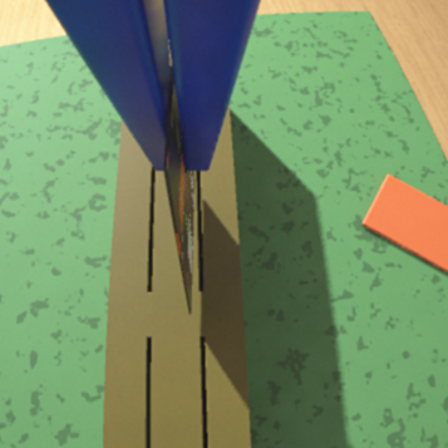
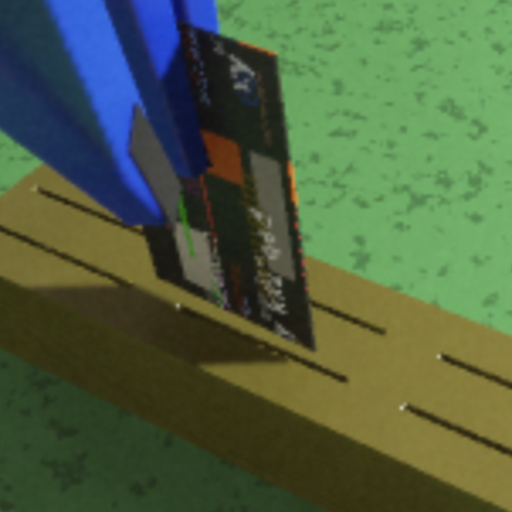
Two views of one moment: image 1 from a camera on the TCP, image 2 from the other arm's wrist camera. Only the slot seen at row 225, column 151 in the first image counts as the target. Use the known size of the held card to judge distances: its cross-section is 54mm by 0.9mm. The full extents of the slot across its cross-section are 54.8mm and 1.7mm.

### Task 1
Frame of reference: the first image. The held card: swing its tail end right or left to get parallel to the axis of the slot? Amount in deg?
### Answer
1 degree right
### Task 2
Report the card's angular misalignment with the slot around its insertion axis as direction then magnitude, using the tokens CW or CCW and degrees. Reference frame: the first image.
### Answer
CW 2
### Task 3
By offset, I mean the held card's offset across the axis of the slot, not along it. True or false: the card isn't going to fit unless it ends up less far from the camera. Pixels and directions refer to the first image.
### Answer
False
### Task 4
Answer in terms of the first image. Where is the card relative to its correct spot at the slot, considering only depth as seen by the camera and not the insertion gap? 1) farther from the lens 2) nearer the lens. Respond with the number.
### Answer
2
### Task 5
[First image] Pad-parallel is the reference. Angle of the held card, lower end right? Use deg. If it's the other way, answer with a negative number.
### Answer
1
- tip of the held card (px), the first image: (192, 244)
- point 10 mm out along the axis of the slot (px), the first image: (149, 211)
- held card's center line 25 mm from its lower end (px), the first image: (188, 209)
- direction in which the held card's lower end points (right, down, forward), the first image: [0.03, 0.52, 0.85]
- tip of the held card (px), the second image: (233, 313)
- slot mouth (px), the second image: (299, 297)
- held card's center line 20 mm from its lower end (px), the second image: (221, 257)
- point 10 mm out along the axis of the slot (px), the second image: (294, 271)
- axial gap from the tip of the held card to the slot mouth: 3.3 mm
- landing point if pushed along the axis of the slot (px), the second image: (235, 321)
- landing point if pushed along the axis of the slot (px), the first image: (192, 248)
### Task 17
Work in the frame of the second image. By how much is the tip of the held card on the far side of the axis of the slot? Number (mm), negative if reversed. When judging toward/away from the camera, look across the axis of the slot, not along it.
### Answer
-4.1
